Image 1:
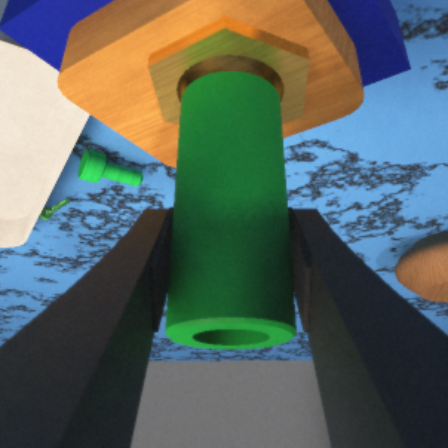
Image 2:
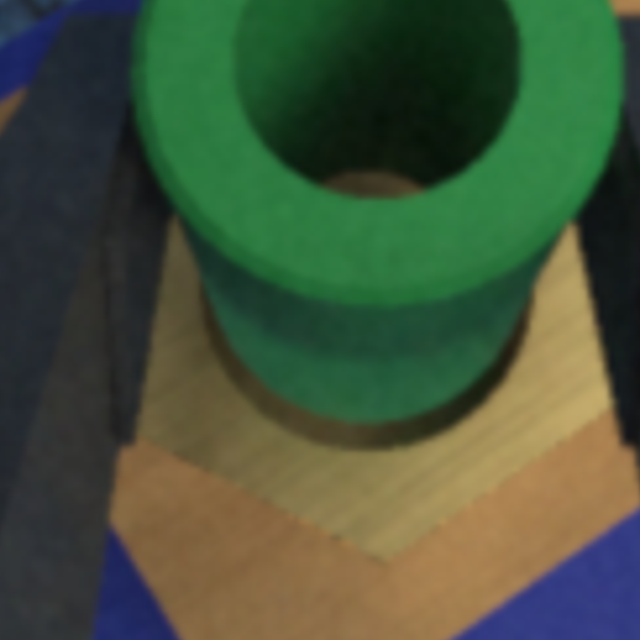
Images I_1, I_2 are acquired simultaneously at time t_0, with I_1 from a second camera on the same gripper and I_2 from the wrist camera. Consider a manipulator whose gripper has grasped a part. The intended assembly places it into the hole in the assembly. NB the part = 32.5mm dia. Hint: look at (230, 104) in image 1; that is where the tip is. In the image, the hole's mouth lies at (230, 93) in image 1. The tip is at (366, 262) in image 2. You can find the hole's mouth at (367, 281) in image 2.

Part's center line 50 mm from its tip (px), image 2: (373, 143)
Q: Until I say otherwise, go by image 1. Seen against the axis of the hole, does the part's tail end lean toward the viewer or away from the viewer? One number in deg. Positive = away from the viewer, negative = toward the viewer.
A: 0
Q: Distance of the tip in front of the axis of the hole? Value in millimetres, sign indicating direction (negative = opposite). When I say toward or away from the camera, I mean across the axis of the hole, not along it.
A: -1.3
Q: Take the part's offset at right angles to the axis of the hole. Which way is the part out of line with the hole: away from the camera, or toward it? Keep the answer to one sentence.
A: It is out of line away from the camera.
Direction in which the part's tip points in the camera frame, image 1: [0.00, -0.84, 0.54]
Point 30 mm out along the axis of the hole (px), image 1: (230, 171)
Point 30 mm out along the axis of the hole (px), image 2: (370, 222)
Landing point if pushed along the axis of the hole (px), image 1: (230, 95)
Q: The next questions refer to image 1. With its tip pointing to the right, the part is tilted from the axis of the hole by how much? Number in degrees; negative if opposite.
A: 0
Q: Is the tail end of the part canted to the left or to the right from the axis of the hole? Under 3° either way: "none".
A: none
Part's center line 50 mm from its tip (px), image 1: (230, 249)
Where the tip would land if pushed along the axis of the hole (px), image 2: (366, 269)
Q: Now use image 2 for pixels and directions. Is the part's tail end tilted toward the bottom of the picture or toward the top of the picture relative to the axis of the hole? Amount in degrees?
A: 0°
